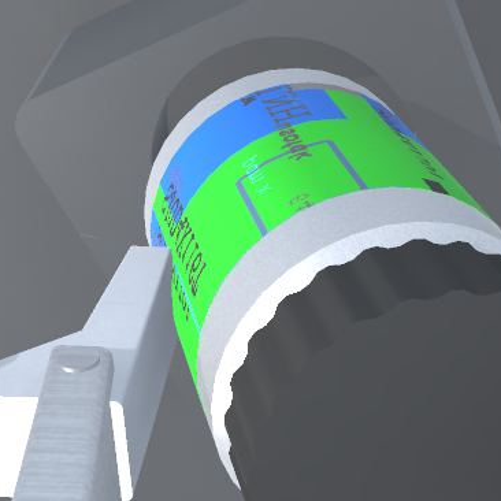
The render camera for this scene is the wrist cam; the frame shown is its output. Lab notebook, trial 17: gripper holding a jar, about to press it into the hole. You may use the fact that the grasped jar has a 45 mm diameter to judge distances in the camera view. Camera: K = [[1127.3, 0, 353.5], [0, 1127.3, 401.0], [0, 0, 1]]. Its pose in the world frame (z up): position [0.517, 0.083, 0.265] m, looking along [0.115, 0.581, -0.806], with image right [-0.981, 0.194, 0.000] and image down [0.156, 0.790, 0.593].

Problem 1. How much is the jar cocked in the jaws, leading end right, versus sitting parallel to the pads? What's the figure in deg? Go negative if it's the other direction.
-18
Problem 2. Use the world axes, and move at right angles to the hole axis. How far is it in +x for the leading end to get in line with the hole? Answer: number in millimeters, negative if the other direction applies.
0.5
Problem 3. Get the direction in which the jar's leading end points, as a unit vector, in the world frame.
[0.29, -0.03, -0.96]
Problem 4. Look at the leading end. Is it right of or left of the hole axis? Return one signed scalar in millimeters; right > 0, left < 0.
0.1
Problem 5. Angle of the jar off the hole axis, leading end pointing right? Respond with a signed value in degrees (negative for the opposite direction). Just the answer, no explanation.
-16
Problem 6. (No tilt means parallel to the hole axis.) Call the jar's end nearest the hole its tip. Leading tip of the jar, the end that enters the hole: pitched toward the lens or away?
Away
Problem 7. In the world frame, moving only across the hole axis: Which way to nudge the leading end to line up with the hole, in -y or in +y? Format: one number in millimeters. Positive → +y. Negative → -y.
1.3
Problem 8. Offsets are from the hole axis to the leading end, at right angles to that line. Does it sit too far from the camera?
No.
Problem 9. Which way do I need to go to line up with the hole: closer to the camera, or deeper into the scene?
Deeper into the scene.
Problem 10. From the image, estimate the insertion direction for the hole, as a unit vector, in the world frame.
[0.00, 0.00, -1.00]
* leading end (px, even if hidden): (283, 203)
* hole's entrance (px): (286, 170)
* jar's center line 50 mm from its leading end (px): (378, 364)
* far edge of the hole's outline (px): (273, 285)
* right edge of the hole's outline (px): (418, 187)
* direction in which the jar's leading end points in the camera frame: [-0.29, -0.55, 0.79]
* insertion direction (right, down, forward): [0.00, -0.59, 0.81]
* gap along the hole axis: 15.3 mm
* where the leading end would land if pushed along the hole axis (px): (287, 163)
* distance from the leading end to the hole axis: 1.4 mm
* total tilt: 17 deg
